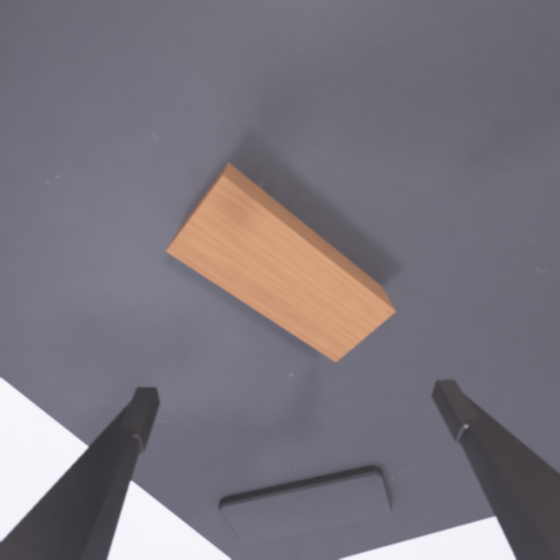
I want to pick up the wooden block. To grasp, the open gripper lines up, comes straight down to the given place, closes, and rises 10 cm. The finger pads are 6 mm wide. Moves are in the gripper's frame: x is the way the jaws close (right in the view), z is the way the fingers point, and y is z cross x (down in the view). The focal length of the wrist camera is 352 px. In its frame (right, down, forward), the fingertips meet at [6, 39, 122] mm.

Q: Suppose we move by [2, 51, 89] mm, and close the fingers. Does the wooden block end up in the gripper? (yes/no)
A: no

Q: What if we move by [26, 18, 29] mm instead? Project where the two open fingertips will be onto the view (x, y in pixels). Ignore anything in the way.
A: [242, 370] and [453, 365]

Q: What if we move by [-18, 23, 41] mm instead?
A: [151, 363] and [351, 358]

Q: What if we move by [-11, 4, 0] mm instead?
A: [129, 404] and [400, 397]

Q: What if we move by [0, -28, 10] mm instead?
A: [152, 310] and [439, 306]

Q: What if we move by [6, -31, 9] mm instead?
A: [169, 304] and [459, 299]

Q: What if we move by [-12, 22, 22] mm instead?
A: [152, 391] and [372, 385]

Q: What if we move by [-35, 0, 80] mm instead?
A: [132, 280] and [309, 277]

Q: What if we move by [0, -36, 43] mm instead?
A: [172, 247] and [408, 244]
